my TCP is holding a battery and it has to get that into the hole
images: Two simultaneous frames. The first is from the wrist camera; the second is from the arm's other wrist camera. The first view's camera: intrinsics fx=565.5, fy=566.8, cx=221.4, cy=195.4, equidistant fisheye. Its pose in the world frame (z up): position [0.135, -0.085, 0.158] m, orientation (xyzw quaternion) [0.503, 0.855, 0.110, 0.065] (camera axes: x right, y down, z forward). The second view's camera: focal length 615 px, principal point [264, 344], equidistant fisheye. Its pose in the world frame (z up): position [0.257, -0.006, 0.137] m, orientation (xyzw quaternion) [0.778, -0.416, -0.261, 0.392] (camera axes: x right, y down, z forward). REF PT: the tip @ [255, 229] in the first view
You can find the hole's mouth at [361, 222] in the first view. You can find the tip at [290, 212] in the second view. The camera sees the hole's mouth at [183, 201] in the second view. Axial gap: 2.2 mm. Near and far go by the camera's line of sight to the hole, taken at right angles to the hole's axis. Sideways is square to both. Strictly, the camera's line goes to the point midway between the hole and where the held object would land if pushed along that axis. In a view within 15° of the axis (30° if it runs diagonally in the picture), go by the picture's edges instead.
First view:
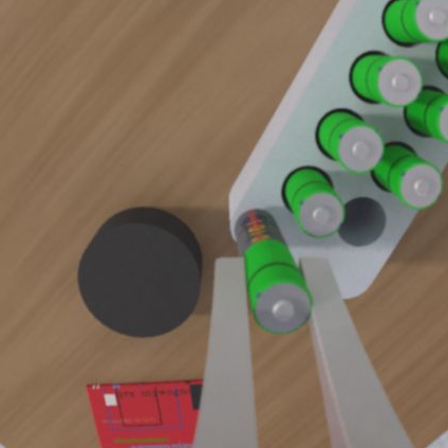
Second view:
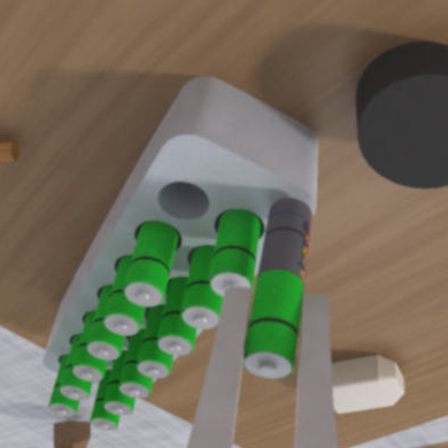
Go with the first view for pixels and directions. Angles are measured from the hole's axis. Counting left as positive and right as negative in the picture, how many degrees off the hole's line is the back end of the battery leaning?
-3°
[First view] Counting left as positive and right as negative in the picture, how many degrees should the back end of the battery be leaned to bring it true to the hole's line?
3°
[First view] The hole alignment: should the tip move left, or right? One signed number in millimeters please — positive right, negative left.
24.2
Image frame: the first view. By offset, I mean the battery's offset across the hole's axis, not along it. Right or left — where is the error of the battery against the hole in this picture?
Left
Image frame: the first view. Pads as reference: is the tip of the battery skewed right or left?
left
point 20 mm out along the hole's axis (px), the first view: [382, 249]
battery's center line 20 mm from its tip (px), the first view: [265, 258]
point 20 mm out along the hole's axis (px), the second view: [169, 260]
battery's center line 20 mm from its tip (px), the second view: [281, 274]
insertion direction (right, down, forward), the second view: [0.08, -0.83, 0.56]
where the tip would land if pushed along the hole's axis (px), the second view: [291, 206]
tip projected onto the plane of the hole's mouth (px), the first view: [255, 226]
